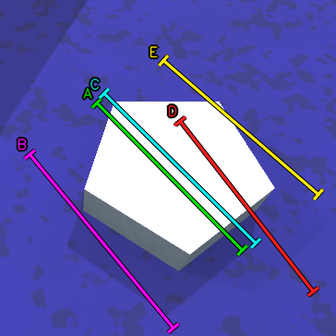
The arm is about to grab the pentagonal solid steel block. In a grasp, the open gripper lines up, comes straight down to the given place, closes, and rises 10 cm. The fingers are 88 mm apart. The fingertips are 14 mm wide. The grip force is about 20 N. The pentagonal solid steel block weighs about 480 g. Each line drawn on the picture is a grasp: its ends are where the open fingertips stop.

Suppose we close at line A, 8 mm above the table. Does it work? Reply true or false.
true
